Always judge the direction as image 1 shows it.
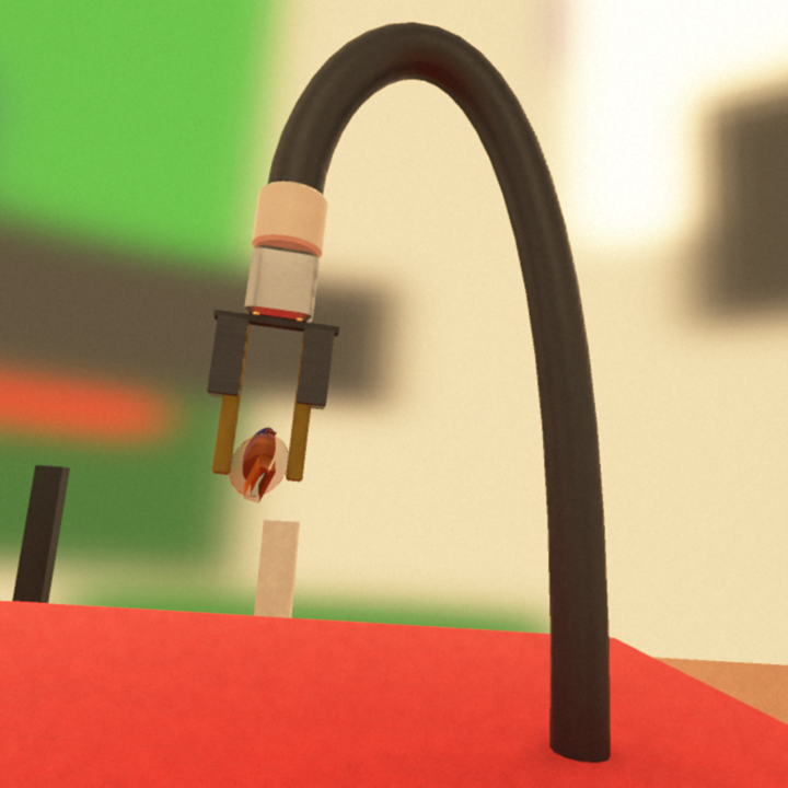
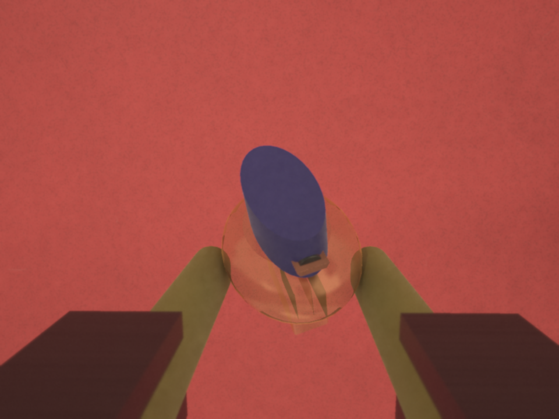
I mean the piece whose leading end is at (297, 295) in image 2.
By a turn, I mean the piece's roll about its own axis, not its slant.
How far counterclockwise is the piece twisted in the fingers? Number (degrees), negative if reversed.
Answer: -19
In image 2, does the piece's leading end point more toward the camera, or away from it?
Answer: Away
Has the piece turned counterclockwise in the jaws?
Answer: No
